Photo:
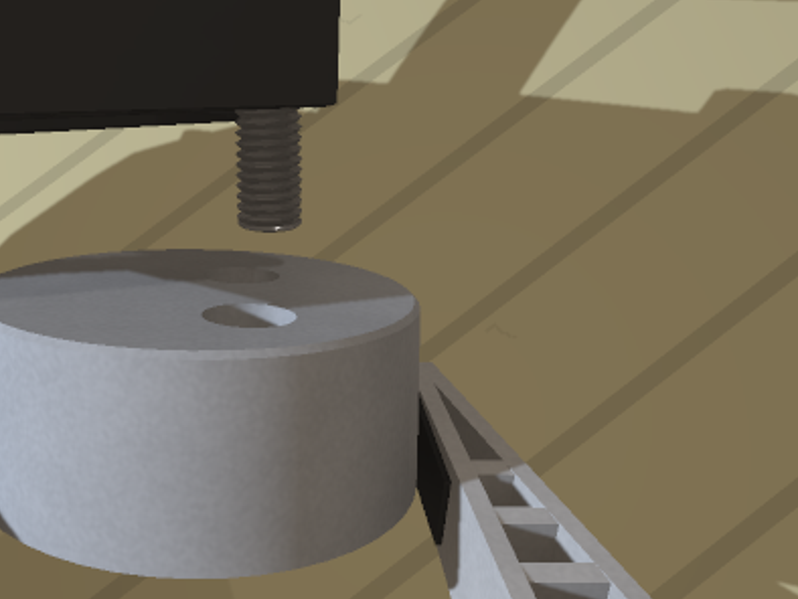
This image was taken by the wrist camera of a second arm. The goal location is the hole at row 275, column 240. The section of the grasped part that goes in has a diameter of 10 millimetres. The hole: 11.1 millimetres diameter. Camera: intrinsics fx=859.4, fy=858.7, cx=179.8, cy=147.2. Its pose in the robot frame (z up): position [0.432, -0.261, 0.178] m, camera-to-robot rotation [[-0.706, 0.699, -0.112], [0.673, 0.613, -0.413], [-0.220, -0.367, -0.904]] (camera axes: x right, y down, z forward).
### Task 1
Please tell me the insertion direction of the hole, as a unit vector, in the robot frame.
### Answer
[0.70, 0.58, -0.42]
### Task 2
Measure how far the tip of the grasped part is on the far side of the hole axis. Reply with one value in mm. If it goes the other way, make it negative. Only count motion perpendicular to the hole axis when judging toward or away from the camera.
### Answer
7.8
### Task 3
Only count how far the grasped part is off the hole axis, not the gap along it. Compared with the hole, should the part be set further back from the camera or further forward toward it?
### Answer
Further forward
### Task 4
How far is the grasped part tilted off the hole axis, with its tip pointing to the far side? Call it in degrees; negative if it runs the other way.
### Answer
7
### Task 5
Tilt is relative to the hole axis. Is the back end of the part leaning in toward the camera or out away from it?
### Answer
toward
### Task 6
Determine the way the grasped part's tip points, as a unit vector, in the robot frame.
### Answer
[0.65, 0.55, -0.54]
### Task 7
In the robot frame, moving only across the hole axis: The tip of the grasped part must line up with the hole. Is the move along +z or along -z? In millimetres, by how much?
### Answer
+z, 7.5 mm
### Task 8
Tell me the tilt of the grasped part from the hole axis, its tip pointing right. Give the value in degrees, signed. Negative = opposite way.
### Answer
1
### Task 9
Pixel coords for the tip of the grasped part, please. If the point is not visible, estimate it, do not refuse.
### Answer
(269, 223)
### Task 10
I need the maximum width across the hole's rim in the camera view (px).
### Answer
78 px
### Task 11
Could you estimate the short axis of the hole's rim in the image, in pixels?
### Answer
16 px
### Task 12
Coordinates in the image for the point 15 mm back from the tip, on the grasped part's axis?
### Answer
(268, 125)
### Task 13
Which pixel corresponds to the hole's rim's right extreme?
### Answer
(279, 276)
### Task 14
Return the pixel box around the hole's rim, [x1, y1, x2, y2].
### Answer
[202, 267, 279, 283]
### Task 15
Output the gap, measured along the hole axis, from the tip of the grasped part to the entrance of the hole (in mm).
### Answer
6.3 mm
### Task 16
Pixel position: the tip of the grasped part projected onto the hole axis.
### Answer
(241, 231)
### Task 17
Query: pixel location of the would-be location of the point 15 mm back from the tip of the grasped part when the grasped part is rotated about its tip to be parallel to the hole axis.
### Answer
(270, 124)
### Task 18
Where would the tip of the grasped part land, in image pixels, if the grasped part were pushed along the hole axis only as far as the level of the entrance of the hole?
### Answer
(268, 265)
